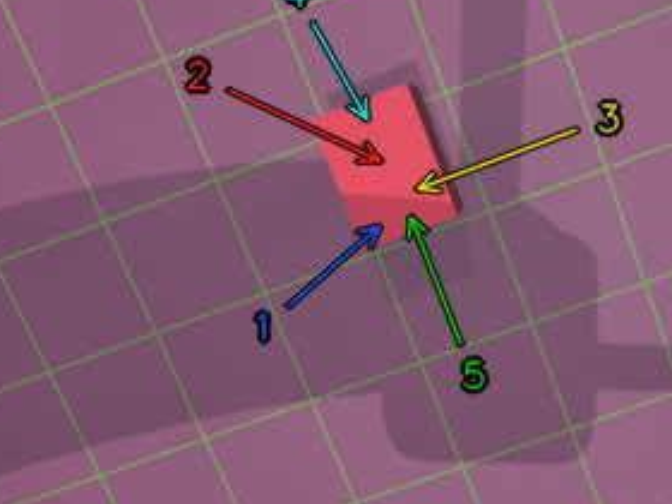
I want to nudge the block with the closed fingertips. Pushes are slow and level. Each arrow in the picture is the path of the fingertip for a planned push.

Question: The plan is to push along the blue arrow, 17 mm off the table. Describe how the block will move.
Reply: It slides, and turns counterclockwise by about 30° (seen from above).
